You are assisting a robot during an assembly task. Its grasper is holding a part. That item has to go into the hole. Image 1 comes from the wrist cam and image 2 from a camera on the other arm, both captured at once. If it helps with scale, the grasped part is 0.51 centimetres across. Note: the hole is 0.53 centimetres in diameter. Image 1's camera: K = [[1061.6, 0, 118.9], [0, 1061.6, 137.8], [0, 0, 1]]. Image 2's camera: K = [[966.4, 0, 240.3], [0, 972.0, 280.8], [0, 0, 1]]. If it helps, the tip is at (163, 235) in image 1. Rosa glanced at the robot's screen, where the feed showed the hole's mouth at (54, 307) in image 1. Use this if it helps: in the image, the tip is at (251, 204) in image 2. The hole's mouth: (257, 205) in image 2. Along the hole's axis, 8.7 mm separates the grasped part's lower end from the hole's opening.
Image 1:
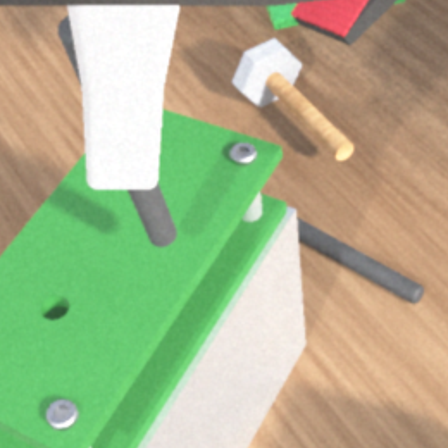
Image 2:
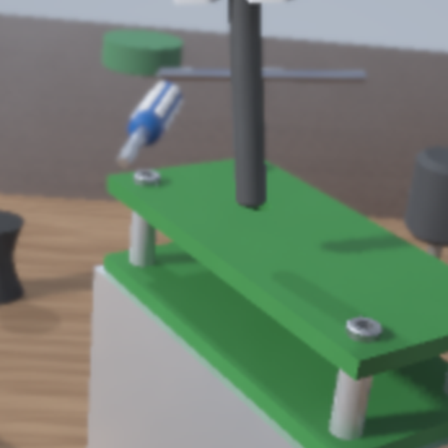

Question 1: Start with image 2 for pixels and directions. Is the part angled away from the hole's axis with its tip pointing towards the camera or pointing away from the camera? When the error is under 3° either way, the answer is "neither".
Towards
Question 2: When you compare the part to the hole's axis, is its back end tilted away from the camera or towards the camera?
Away
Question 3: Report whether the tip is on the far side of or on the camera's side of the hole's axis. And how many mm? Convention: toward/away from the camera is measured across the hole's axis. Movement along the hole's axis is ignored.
22 mm to the camera's side
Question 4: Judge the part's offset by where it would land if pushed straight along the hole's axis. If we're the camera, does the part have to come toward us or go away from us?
away from us
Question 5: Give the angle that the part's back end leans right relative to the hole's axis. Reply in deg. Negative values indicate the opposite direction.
-8
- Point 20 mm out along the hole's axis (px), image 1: (29, 236)
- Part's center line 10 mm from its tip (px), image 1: (151, 207)
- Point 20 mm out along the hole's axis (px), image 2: (269, 99)
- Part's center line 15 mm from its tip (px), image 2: (248, 110)
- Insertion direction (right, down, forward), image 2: [-0.10, 0.89, 0.44]
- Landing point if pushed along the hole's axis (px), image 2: (246, 253)
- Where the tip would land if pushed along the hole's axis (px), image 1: (169, 266)
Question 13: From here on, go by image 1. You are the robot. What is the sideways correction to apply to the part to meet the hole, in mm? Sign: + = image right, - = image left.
-22 mm
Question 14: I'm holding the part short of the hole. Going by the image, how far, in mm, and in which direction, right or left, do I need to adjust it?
22 mm, left
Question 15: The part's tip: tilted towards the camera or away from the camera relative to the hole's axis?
Away
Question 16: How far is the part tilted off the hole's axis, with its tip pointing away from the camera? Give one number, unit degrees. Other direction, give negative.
9
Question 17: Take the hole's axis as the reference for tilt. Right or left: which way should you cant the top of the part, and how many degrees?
Right, 6 degrees
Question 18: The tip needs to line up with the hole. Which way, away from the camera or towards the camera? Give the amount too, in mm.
2 mm towards
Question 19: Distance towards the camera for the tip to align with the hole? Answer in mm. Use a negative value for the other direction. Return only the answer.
2
